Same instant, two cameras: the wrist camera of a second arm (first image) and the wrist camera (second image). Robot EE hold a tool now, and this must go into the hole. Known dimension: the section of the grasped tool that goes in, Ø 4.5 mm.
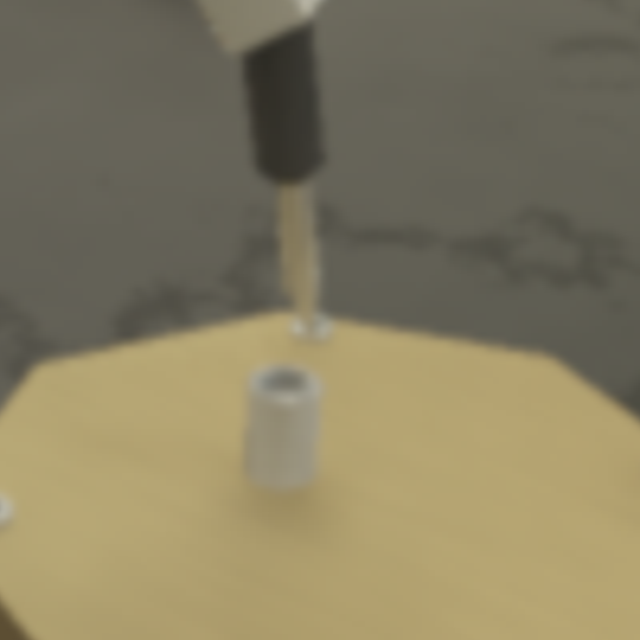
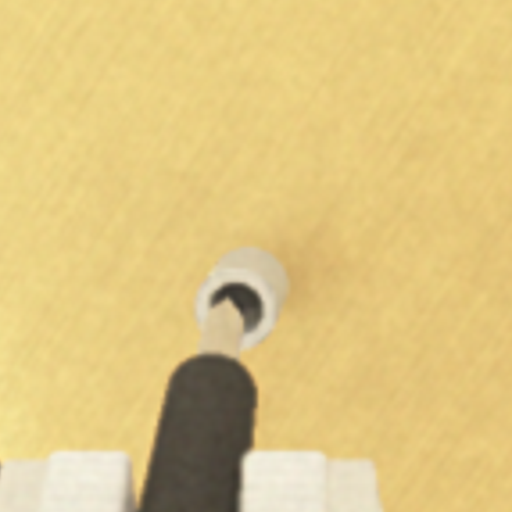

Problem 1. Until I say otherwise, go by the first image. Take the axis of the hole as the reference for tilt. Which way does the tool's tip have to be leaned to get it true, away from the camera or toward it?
Toward
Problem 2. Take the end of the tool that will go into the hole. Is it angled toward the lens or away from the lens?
Away from the lens
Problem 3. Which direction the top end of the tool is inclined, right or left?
It is inclined to the left.
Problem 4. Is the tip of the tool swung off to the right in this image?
Yes.
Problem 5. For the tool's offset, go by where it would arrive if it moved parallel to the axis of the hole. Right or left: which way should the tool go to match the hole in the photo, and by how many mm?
Left, 2.6 mm
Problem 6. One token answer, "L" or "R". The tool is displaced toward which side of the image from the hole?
R
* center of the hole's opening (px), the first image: (285, 381)
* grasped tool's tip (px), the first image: (307, 333)
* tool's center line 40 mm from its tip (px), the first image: (278, 56)
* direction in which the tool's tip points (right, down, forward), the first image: [0.10, 0.83, 0.55]
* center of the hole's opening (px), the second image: (235, 310)
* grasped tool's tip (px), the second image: (227, 302)
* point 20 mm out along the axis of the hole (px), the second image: (213, 351)
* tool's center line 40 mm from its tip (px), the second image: (200, 464)
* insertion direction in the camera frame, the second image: [0.05, -0.11, 0.99]
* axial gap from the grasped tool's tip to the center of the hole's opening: 7.5 mm
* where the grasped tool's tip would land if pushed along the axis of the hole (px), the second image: (235, 288)
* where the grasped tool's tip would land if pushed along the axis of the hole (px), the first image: (304, 383)
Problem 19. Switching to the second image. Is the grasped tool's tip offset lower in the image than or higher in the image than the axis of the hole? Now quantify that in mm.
higher, 2.6 mm
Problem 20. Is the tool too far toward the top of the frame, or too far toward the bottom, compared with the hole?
Too far toward the top
